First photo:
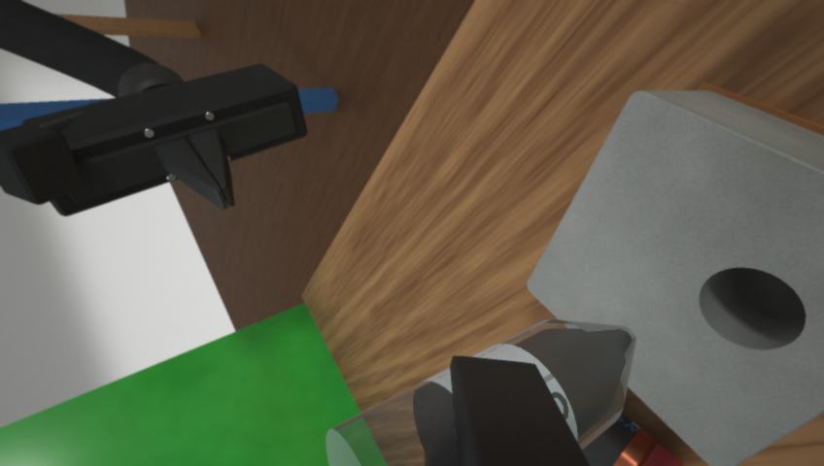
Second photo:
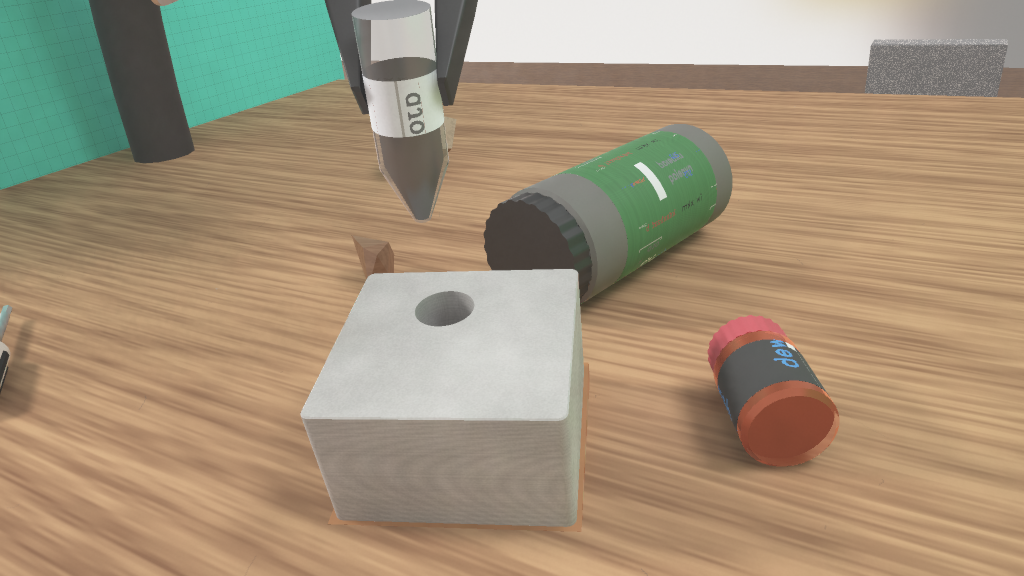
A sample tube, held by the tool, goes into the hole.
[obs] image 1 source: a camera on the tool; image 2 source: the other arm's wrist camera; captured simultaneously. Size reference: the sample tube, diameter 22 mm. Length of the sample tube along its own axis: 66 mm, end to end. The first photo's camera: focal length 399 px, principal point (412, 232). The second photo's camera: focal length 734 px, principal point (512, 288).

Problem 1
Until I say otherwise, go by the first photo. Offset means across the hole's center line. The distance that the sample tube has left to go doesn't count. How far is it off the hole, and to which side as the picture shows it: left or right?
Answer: 10 mm to the left
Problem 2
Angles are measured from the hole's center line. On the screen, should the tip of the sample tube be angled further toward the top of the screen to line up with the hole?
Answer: No
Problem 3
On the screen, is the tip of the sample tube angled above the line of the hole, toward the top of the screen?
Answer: Yes
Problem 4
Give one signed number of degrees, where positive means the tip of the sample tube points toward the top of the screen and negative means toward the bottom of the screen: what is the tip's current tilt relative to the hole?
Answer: 2.0
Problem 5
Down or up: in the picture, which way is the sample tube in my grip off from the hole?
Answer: up
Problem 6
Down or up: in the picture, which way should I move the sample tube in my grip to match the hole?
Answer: down
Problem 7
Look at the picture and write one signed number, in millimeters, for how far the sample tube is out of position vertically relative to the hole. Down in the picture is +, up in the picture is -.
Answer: -3 mm
